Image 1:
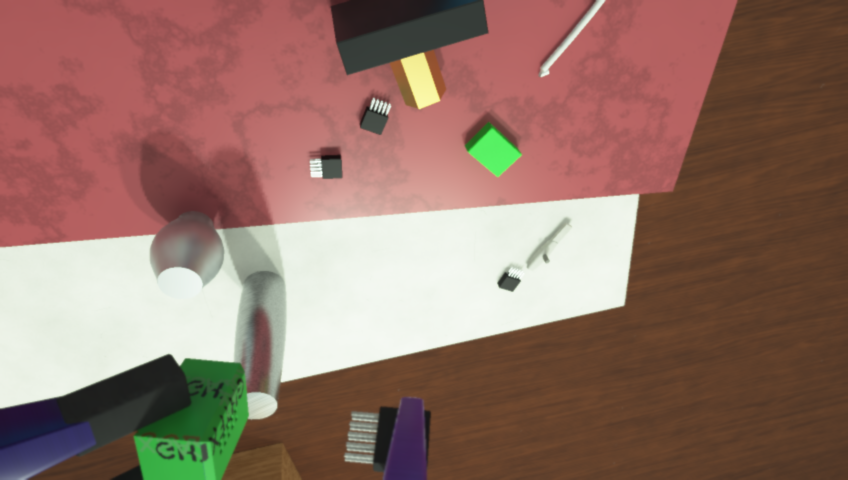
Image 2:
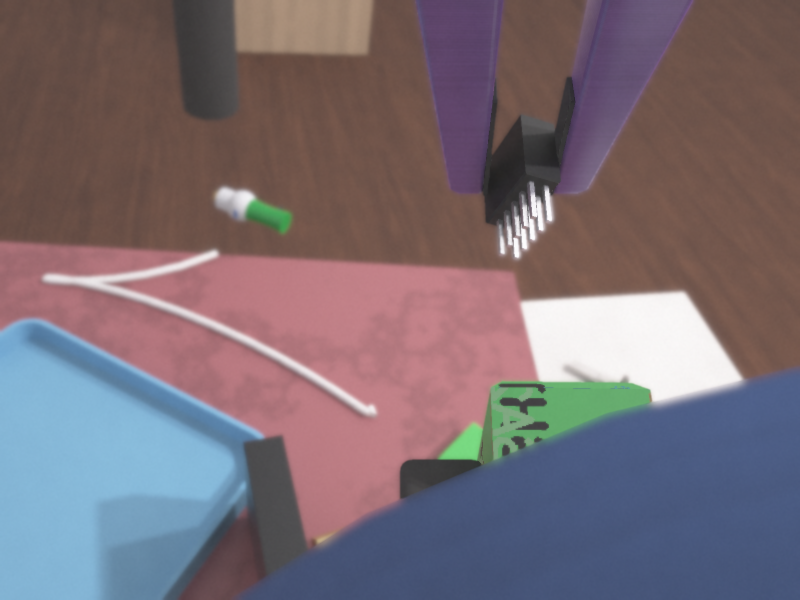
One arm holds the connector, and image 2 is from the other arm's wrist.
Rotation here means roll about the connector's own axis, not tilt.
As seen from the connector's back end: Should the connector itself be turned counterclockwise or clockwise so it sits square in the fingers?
Clockwise
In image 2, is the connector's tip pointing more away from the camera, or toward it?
Toward
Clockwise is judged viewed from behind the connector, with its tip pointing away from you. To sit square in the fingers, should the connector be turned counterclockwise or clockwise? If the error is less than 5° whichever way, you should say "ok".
Clockwise
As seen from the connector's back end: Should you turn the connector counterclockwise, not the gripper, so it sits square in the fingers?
No
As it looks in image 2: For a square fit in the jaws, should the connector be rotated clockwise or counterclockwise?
Counterclockwise
